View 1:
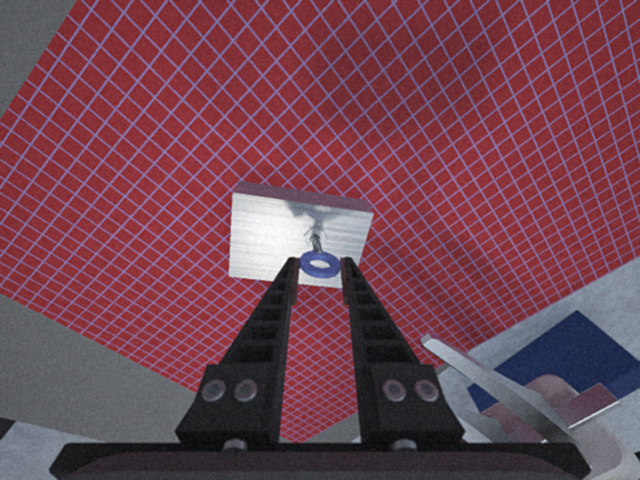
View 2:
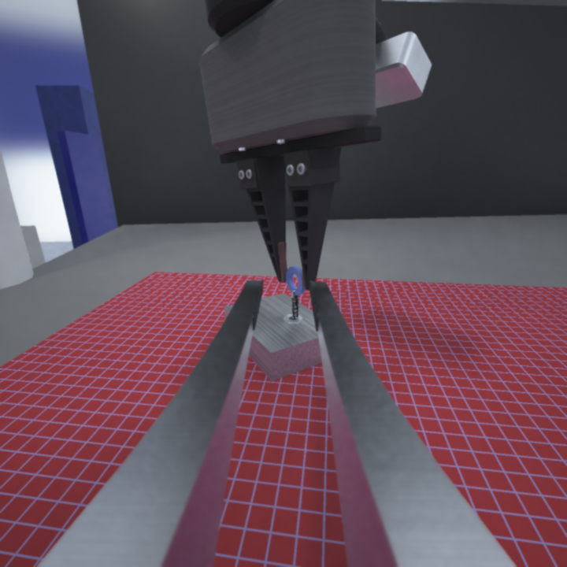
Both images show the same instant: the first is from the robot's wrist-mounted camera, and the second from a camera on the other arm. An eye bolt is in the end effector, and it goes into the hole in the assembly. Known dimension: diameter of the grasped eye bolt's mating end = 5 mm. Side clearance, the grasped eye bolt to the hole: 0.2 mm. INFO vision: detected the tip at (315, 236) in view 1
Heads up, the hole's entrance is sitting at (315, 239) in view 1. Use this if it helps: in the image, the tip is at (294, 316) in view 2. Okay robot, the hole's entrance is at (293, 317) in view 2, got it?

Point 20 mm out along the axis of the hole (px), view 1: (317, 259)
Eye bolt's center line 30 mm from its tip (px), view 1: (320, 268)
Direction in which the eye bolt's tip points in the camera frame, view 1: [-0.10, -0.49, 0.87]
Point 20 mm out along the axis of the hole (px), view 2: (293, 290)
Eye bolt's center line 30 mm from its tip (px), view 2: (295, 275)
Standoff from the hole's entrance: 0.2 mm
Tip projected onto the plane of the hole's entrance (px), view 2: (294, 317)
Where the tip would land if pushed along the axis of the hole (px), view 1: (315, 236)
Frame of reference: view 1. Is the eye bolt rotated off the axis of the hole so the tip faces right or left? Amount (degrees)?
Left, 1°
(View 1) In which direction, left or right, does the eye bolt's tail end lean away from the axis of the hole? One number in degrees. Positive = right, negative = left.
1
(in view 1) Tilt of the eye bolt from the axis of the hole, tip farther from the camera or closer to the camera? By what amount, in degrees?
0°
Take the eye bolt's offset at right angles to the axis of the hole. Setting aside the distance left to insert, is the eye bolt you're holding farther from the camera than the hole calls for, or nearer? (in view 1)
Nearer
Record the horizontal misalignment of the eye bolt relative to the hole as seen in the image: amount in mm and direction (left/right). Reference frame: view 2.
1.2 mm right
